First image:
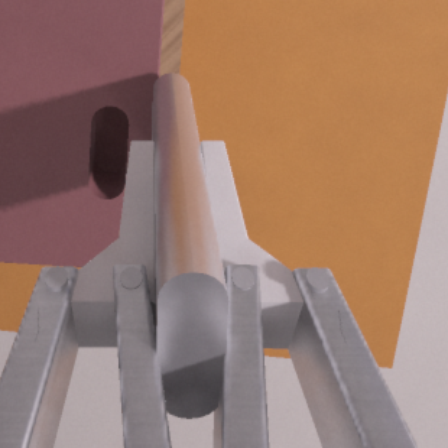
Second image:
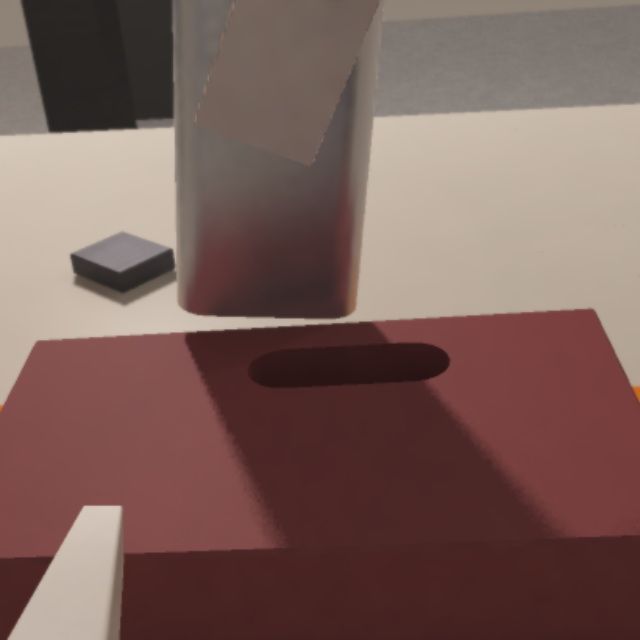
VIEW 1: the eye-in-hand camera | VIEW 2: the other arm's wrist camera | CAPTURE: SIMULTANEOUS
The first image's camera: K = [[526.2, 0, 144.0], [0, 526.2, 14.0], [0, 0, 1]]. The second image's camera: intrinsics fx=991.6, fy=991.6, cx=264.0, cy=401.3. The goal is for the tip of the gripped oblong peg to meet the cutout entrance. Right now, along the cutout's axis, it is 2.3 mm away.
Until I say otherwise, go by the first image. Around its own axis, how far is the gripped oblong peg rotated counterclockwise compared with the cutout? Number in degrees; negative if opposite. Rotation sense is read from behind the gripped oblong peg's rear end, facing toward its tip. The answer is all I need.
4
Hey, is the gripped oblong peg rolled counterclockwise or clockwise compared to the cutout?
Counterclockwise
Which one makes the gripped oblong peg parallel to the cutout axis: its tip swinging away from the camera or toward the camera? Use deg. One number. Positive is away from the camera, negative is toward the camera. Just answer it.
7
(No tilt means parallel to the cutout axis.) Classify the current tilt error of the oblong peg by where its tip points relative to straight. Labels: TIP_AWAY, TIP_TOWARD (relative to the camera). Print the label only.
TIP_TOWARD
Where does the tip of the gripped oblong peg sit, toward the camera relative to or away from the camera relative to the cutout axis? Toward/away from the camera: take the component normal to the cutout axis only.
Toward
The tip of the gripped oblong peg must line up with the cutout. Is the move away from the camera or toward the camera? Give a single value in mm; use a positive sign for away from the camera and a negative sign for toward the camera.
14.3
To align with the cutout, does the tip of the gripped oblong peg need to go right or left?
Left
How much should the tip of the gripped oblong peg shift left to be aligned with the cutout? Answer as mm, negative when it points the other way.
21.0
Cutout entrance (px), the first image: (108, 153)
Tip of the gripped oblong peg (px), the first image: (171, 119)
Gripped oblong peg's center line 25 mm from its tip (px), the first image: (174, 159)
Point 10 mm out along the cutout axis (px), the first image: (106, 166)
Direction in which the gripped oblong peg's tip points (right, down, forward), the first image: [0.01, -0.28, 0.96]
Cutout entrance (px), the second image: (347, 364)
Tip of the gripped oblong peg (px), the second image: (266, 302)
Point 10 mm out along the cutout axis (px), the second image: (344, 312)
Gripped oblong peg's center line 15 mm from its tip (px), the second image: (269, 227)
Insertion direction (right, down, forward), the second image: [0.09, 0.84, 0.53]
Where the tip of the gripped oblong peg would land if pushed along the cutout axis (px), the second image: (268, 313)
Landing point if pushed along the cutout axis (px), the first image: (170, 116)
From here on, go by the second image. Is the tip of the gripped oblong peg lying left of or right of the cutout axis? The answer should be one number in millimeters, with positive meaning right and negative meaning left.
-13.5
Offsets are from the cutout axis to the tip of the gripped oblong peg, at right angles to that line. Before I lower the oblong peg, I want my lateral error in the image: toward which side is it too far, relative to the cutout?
The left.
